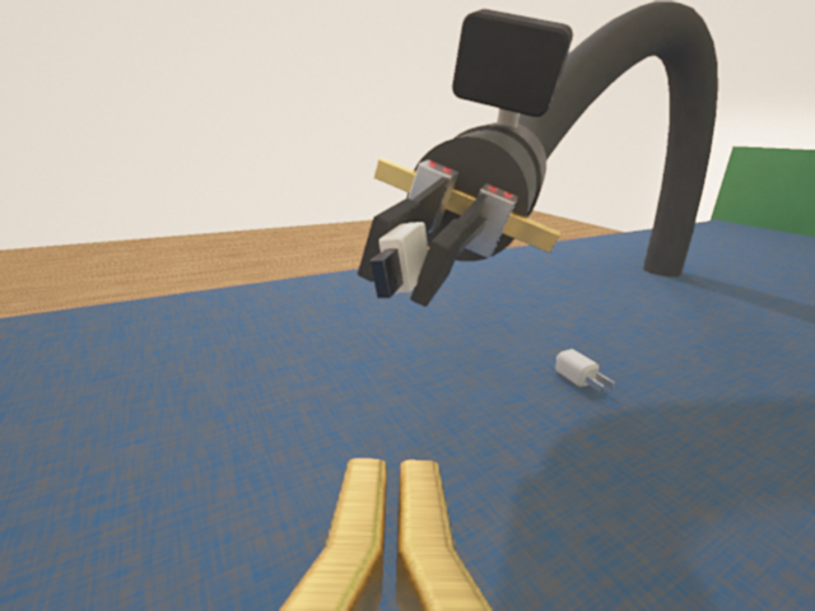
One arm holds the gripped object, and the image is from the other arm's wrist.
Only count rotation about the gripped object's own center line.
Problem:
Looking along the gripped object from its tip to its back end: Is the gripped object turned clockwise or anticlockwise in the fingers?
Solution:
anticlockwise

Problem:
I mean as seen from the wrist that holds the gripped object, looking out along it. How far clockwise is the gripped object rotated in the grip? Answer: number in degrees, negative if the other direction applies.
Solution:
27.9

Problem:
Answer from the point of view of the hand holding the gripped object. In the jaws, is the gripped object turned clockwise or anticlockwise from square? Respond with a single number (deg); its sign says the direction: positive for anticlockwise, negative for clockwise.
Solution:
-27.9
